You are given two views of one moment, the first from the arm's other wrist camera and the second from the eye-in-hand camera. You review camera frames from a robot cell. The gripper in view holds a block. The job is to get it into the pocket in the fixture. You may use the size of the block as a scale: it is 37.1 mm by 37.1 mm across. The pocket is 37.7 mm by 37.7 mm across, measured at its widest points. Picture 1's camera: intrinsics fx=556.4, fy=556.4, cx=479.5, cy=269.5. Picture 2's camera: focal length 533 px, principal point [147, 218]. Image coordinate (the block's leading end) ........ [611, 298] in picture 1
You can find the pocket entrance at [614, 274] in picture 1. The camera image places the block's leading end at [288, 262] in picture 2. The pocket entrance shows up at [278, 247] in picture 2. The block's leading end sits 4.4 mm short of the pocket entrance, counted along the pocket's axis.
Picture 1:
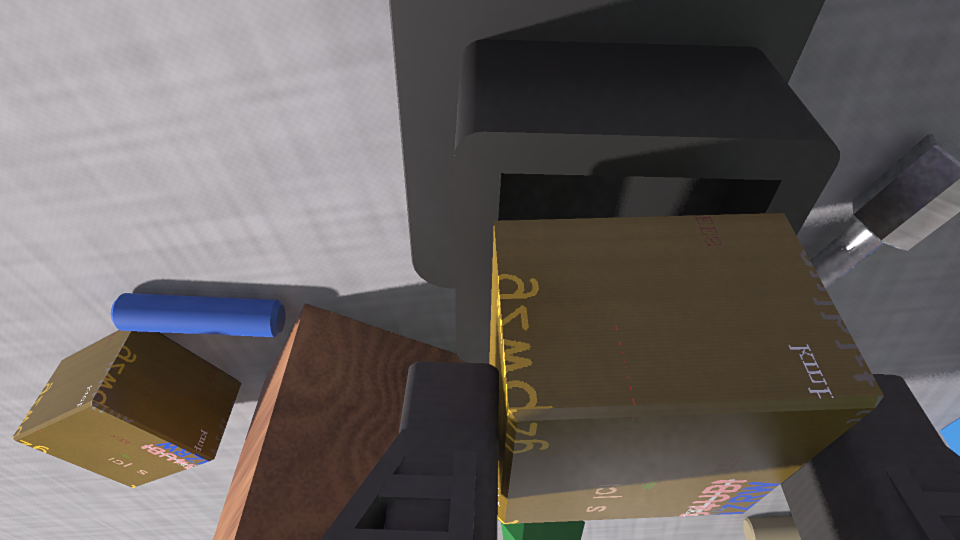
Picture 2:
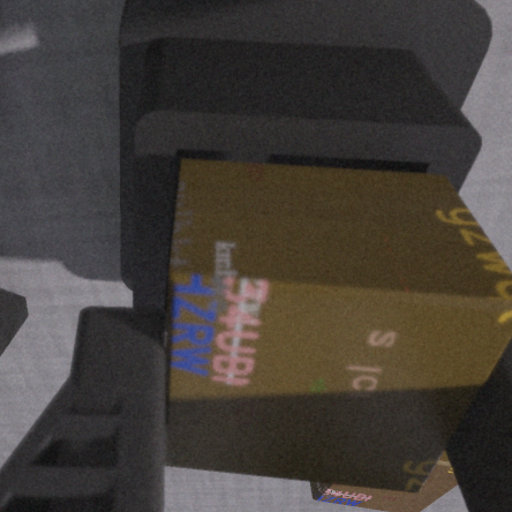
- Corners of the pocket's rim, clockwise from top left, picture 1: [501, 173], [782, 180], [696, 348], [490, 344]
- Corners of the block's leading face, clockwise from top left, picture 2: [187, 161], [435, 176], [371, 344], [176, 327]
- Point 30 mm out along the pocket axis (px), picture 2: [308, 406]
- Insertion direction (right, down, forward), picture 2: [0.06, -0.65, 0.76]
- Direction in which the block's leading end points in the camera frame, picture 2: [0.10, -0.57, 0.81]
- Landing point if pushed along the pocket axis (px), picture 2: [285, 244]
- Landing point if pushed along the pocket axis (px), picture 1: [607, 278]
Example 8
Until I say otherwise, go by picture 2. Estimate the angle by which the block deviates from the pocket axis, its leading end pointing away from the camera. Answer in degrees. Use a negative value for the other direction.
6
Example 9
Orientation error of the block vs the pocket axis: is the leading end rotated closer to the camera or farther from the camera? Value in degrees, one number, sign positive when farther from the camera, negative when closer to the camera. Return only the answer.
6
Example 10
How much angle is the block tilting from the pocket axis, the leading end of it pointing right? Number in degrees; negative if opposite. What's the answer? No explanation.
1
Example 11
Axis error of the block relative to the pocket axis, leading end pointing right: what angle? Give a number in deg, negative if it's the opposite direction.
1
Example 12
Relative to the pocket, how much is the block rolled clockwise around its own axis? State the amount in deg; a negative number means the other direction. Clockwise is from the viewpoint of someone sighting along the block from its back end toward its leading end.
-1
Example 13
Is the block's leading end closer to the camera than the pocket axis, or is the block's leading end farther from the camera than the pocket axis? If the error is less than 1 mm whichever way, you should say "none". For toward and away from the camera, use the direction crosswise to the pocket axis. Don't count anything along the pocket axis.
none
